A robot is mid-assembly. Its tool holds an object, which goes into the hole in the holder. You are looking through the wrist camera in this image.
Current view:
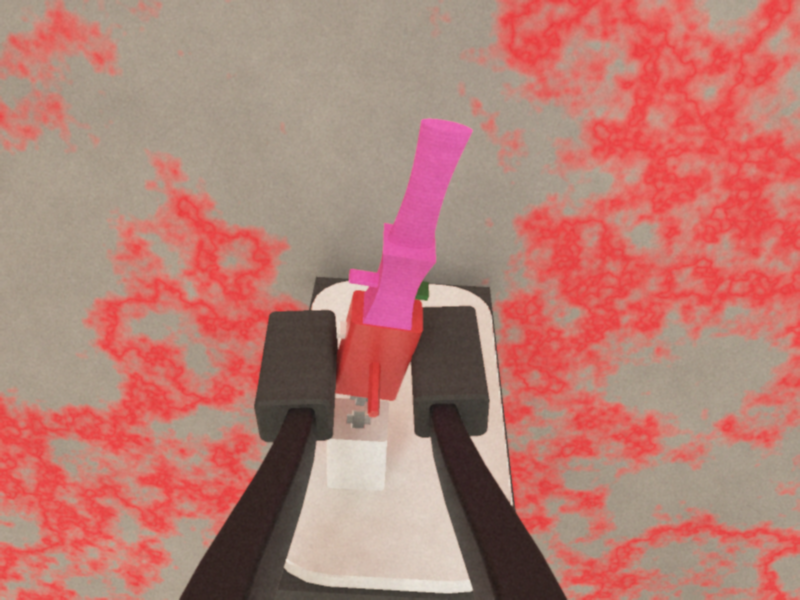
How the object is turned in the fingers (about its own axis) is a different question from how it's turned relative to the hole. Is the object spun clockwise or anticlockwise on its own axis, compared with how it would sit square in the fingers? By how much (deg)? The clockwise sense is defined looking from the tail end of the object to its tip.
Clockwise, 2 degrees

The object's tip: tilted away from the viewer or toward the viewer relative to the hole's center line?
Away

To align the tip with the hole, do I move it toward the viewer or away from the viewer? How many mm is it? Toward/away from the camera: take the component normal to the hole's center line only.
Toward, 1 mm

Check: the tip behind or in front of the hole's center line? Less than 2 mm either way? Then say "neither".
neither

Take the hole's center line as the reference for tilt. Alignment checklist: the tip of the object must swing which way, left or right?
right

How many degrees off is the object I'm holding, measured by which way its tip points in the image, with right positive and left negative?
-9°

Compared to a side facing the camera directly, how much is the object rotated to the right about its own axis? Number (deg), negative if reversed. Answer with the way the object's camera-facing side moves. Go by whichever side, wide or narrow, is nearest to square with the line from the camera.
12

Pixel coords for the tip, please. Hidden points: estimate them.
(359, 397)

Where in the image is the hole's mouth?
(358, 419)

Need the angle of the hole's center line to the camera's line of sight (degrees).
47 degrees

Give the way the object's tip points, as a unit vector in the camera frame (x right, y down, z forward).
[-0.22, 0.64, 0.73]

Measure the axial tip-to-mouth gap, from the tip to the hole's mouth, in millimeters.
4 mm

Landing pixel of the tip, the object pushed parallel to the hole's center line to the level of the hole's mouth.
(359, 413)
